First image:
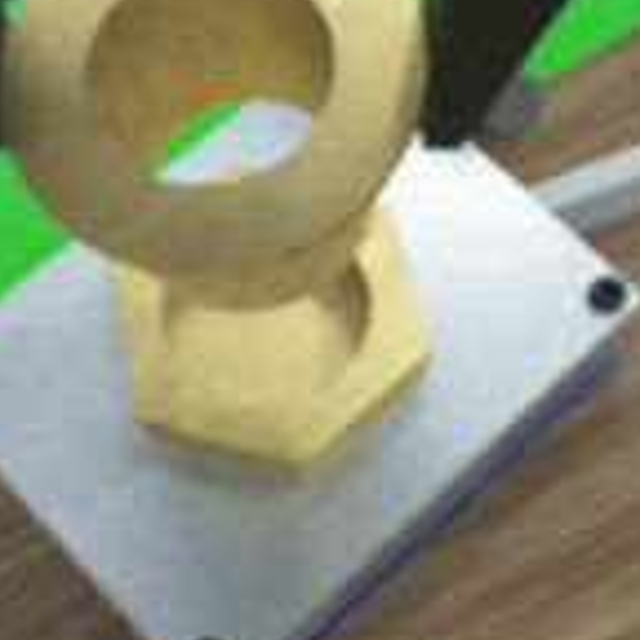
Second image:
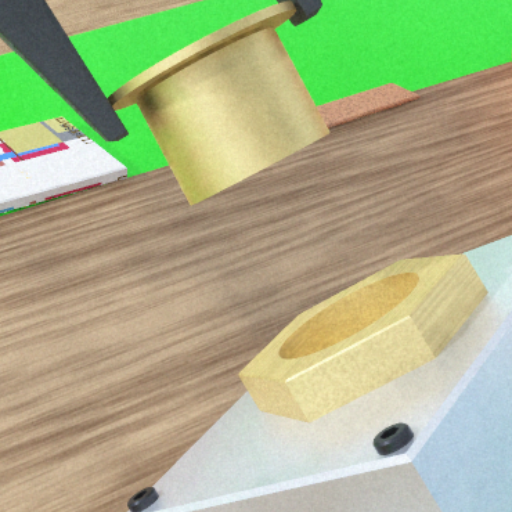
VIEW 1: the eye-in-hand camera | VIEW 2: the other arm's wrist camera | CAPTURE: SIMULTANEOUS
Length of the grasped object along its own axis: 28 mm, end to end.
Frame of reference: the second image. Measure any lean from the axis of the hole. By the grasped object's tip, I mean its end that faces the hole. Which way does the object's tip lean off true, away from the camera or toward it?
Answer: Toward
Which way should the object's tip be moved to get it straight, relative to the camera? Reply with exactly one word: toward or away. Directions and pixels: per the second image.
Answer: away
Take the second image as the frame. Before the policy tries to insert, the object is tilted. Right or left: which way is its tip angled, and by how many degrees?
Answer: Left, 3 degrees
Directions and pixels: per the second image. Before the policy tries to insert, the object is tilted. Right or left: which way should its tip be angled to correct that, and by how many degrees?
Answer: Right, 3 degrees
